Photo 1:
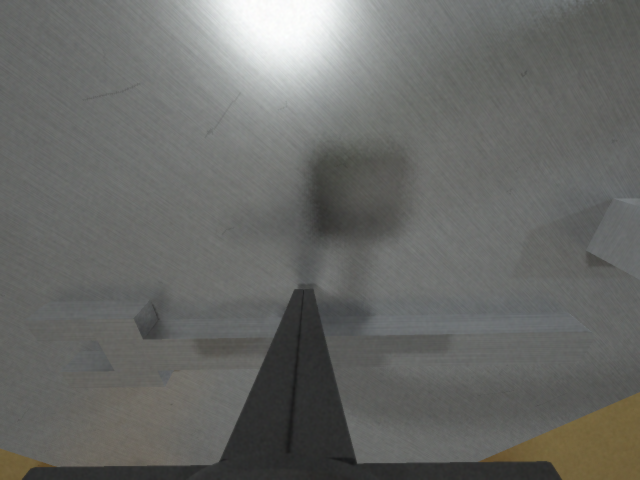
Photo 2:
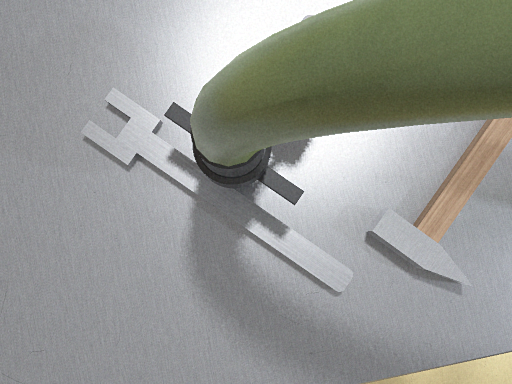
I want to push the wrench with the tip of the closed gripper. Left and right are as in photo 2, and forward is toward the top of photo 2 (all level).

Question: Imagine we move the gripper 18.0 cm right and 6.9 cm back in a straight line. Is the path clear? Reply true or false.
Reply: false
